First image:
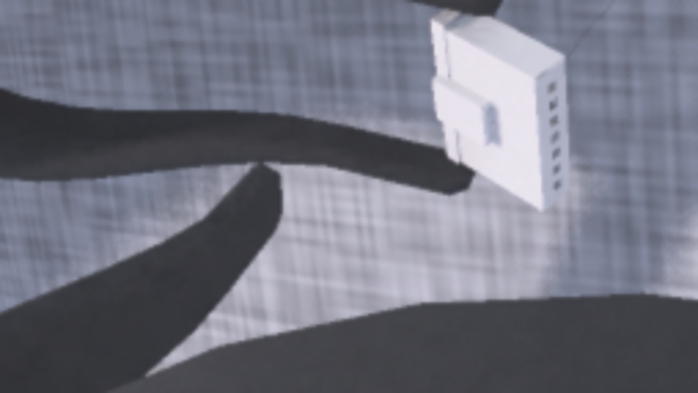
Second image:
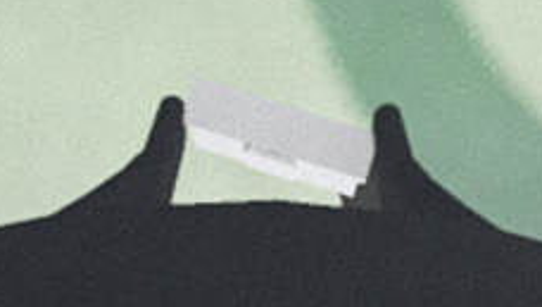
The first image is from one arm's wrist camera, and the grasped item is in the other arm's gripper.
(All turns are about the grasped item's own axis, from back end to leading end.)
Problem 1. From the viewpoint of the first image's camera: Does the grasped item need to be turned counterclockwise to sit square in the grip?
No
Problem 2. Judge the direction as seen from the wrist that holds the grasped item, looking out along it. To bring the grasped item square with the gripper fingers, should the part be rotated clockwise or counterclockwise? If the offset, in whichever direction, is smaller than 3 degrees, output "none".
Counterclockwise
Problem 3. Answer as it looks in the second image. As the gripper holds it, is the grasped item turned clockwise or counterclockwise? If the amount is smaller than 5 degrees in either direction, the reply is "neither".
Clockwise
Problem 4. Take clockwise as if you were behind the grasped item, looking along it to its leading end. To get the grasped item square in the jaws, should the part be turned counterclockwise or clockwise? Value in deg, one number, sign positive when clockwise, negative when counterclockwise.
-16
